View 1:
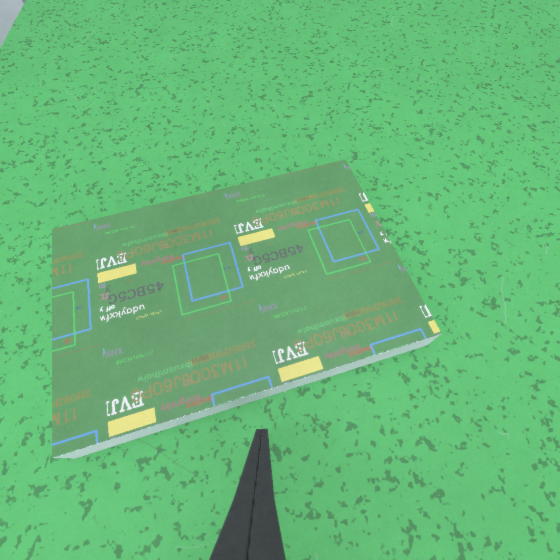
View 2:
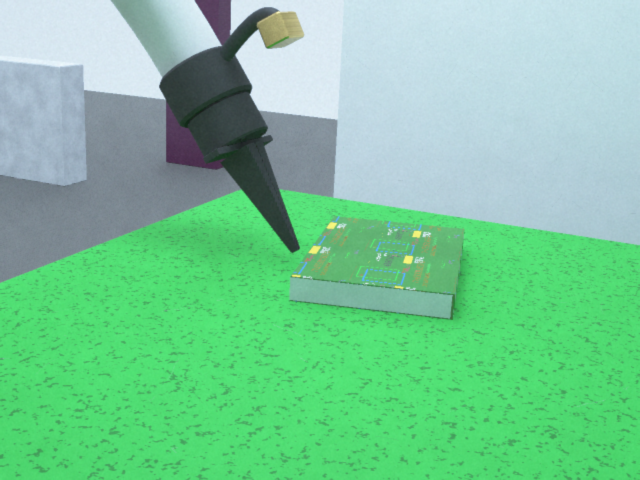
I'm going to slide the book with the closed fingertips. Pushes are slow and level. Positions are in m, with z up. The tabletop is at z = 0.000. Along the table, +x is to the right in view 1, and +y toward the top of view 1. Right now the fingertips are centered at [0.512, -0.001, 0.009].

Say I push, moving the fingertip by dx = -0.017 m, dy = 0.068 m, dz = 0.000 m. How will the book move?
It slides along with almost no turn.
